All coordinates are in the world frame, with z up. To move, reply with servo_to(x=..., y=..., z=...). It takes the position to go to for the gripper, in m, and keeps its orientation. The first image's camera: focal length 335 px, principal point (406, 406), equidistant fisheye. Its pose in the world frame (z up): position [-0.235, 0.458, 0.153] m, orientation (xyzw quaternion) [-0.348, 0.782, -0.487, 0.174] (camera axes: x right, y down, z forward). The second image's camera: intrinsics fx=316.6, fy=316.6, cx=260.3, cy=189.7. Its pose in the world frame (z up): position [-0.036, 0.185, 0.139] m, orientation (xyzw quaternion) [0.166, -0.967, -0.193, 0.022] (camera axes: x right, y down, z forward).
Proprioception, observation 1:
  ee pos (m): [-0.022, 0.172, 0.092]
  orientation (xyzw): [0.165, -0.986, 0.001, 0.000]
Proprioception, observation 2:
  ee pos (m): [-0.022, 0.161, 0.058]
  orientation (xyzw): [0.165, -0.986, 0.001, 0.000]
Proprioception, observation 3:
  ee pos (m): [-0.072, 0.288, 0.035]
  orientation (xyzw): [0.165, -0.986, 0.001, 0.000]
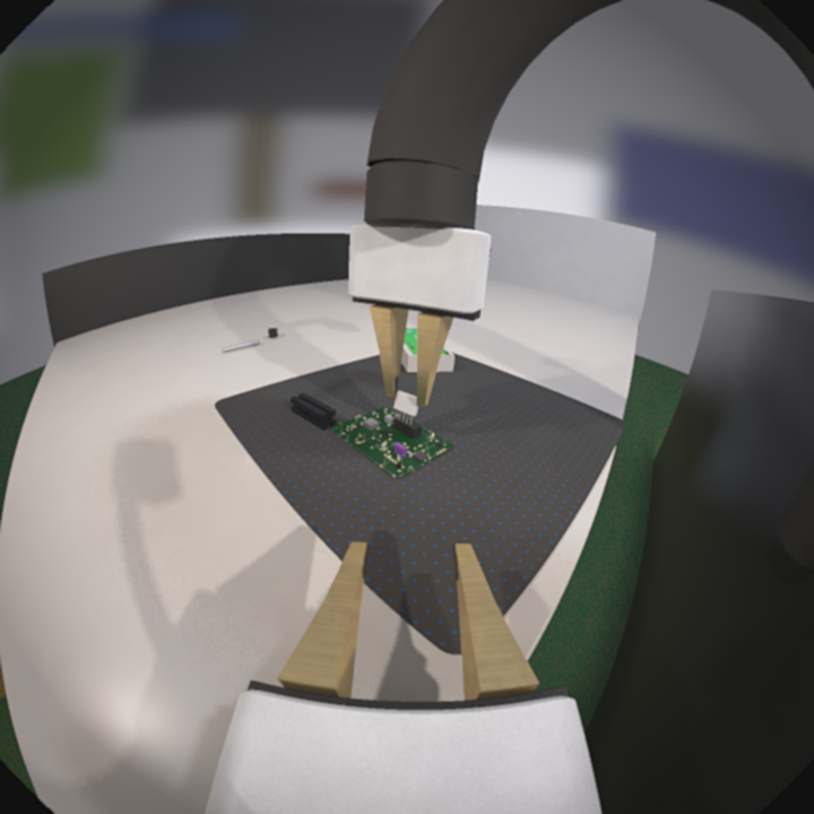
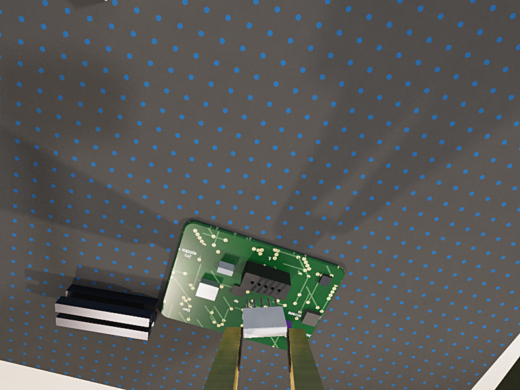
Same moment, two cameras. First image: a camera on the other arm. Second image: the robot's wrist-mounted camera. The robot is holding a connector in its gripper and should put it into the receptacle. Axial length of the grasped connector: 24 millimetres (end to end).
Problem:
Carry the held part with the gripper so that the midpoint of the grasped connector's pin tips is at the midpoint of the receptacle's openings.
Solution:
servo_to(x=-0.072, y=0.282, z=0.033)
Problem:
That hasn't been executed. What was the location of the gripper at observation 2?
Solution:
[-0.022, 0.161, 0.058]
